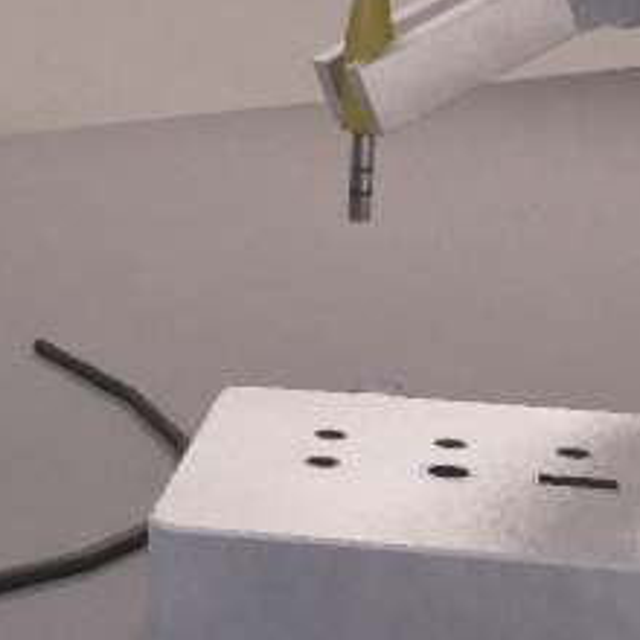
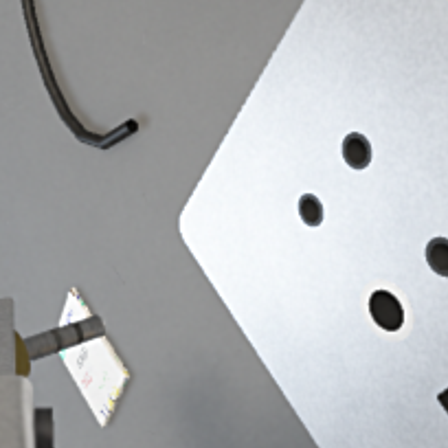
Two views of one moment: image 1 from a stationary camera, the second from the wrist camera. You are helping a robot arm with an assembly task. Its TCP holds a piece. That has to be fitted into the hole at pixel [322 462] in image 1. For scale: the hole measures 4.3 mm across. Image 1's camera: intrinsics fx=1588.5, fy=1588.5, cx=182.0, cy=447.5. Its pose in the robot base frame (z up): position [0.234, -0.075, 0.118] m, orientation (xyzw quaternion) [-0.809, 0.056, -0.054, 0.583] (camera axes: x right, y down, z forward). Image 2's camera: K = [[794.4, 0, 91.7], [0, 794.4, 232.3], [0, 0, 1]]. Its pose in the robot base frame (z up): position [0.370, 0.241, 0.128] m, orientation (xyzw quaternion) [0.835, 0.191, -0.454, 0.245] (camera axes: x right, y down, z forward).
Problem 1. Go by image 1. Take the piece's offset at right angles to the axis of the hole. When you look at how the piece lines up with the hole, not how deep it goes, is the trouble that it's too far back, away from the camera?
No

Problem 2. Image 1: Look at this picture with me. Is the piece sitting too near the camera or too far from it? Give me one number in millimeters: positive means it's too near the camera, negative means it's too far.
+8 mm
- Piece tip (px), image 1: (358, 222)
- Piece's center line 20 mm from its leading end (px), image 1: (366, 89)
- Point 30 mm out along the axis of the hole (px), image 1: (331, 285)
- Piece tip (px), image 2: (101, 324)
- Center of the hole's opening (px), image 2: (310, 210)
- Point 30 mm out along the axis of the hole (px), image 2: (168, 254)
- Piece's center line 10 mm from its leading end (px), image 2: (43, 344)
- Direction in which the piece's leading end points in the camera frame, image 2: [0.85, -0.24, 0.47]
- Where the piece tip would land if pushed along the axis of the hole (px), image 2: (303, 255)
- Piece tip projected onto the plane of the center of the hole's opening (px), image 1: (343, 479)

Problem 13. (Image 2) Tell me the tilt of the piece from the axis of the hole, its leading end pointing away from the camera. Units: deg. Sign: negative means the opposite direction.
0
